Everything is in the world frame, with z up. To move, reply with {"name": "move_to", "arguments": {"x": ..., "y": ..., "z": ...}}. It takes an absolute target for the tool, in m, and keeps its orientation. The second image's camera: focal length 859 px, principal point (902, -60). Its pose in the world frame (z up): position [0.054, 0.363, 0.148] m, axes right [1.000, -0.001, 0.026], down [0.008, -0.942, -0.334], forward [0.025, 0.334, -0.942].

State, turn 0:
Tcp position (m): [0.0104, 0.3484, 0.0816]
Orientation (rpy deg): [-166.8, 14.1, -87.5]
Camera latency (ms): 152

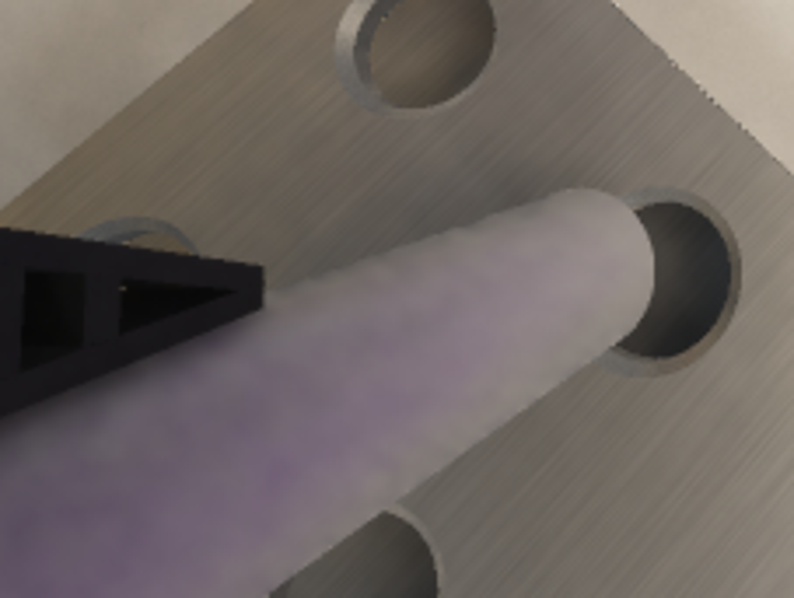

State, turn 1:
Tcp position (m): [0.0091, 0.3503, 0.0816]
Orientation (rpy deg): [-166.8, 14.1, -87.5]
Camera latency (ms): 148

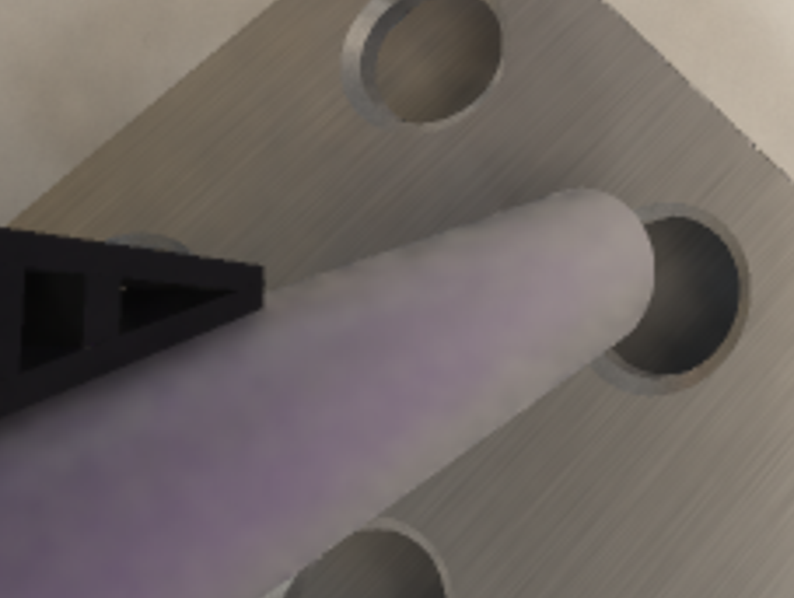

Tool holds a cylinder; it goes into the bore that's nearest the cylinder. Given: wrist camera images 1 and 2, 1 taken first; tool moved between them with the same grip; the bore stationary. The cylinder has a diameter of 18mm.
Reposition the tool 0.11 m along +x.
{"name": "move_to", "arguments": {"x": 0.1191, "y": 0.3503, "z": 0.0816}}
